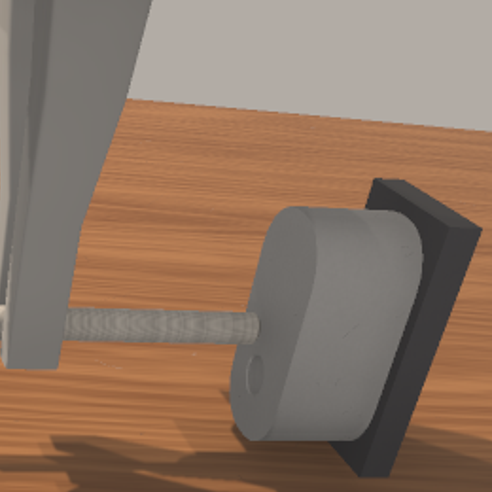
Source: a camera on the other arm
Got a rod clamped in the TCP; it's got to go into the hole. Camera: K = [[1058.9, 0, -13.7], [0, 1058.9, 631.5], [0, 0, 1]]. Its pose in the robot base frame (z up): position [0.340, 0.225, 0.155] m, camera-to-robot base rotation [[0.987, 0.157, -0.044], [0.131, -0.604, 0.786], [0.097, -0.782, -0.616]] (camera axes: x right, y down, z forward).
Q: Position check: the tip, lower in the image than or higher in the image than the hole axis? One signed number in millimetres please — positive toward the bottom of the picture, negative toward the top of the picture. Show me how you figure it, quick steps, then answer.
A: Tip at (255, 328), hole at (254, 374)
Gap along the axis ≈ 2.4 mm
Pushed straight in, it lands at (266, 328)
Its miss has a component of 46.3 px toward the top of the picture
Scale that way ≈ 4.88 px/mm
Offset = 46.3 / 4.88 = 9.5 mm
Answer: -9.5
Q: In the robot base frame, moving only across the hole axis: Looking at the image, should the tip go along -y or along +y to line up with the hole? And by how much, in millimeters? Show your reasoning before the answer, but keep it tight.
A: Move toward the bottom of the picture ≈ 9.5 mm, along [0.12, -0.38, -0.92]
Move to the far side ≈ 3.7 mm, along [-0.28, 0.87, -0.40]
y: 9.5 × -0.38 + 3.7 × 0.87 = -0.4 mm
Answer: -y, 0.4 mm
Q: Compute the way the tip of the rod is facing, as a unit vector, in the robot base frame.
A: [0.95, 0.31, 0.00]
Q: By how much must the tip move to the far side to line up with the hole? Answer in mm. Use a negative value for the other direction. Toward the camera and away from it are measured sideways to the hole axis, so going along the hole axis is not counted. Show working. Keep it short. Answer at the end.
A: Tip at (255, 328), hole at (254, 374)
Gap along the axis ≈ 2.4 mm
Pushed straight in, it lands at (266, 328)
Its miss has a component of 7.8 px to the near side
Scale that way ≈ 2.1 px/mm
Offset = 7.8 / 2.1 = 3.7 mm
Answer: +3.7
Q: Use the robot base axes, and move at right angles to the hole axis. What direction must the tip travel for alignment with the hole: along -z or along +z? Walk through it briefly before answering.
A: Move toward the bottom of the picture ≈ 9.5 mm, along [0.12, -0.38, -0.92]
Move to the far side ≈ 3.7 mm, along [-0.28, 0.87, -0.40]
z: 9.5 × -0.92 + 3.7 × -0.4 = -10.2 mm
Answer: -z
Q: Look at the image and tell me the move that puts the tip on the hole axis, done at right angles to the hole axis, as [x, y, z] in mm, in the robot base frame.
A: [0.1, -0.4, -10.2]
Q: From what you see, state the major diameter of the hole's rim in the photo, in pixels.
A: 39 px
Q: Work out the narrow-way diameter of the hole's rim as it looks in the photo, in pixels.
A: 17 px
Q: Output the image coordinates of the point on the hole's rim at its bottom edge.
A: (253, 394)
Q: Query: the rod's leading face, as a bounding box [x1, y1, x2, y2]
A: [250, 316, 260, 340]
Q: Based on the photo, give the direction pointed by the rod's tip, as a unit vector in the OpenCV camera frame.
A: [0.98, -0.04, 0.20]
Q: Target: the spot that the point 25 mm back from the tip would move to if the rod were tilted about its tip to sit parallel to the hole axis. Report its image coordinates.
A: (142, 326)
